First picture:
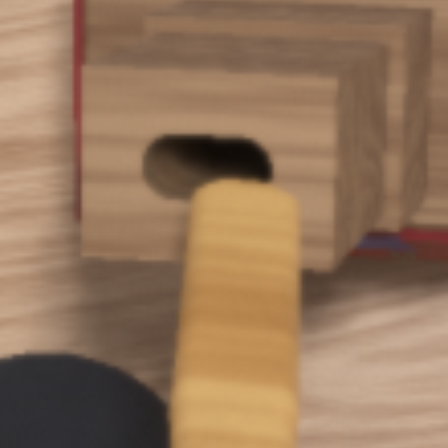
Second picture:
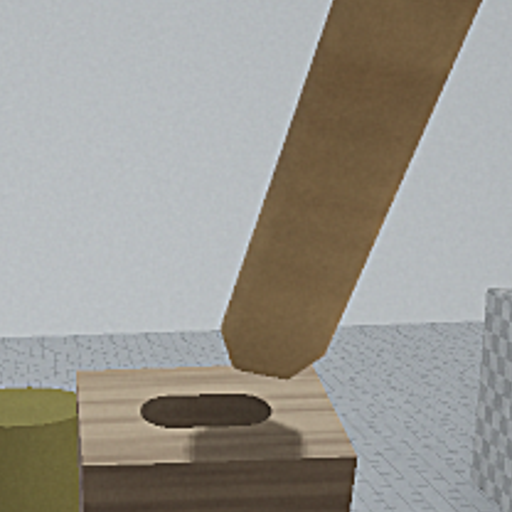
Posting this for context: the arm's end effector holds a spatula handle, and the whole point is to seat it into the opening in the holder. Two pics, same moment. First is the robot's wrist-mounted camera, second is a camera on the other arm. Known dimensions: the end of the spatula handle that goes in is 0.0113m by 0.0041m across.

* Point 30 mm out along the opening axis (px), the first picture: (137, 215)
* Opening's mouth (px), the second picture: (205, 410)
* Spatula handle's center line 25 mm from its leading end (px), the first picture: (240, 292)
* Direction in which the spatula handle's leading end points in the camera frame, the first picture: [0.00, -0.51, 0.86]
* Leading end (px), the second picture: (261, 368)
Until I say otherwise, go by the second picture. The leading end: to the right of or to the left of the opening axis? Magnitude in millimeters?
5.7 mm right
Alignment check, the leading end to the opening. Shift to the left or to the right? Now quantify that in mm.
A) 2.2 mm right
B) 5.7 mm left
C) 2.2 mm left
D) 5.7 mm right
B
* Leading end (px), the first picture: (246, 191)
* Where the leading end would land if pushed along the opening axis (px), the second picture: (258, 414)
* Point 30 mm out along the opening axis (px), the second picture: (219, 138)
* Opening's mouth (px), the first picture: (207, 168)
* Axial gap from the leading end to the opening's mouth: 5.7 mm
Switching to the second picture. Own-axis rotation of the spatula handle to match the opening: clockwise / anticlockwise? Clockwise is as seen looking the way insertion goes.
Anticlockwise
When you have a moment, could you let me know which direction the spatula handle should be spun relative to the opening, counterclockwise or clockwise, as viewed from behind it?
Counterclockwise
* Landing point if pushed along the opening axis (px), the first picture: (257, 183)
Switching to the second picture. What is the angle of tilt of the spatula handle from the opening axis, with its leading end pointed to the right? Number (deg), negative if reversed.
-13
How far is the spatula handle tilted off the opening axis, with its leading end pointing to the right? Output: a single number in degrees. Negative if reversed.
-13
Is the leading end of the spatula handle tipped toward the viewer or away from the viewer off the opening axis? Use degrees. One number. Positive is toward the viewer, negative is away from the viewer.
-11
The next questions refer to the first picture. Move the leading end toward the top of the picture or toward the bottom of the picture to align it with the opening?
Up
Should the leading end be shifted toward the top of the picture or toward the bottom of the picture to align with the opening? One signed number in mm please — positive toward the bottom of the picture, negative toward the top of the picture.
-1.4
